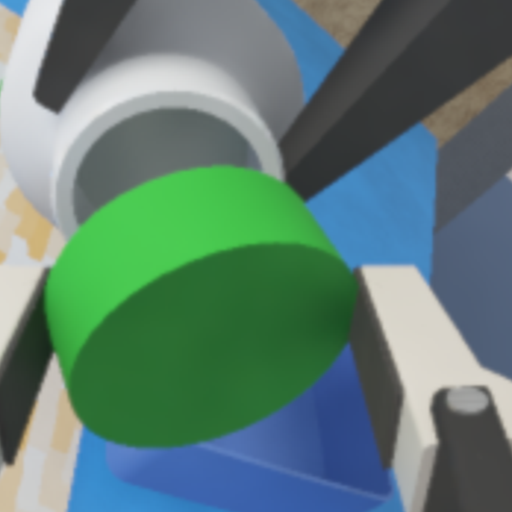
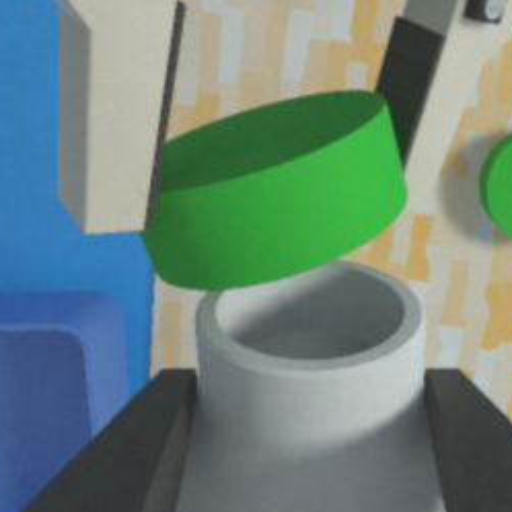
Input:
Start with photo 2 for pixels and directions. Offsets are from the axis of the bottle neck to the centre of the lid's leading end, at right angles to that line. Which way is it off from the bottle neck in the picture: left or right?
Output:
Left

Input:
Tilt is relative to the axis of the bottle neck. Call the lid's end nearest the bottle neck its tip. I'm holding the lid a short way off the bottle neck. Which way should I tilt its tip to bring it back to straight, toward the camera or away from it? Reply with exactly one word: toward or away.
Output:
away

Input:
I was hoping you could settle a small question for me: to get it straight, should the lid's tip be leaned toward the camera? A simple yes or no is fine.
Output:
No

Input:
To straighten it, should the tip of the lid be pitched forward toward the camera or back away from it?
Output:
The tip should be pitched back away from the camera.

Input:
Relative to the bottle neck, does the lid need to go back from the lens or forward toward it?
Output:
Forward toward the lens, 6.6 mm.

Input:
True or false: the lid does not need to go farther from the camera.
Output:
True

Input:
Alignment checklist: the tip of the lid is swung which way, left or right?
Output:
right
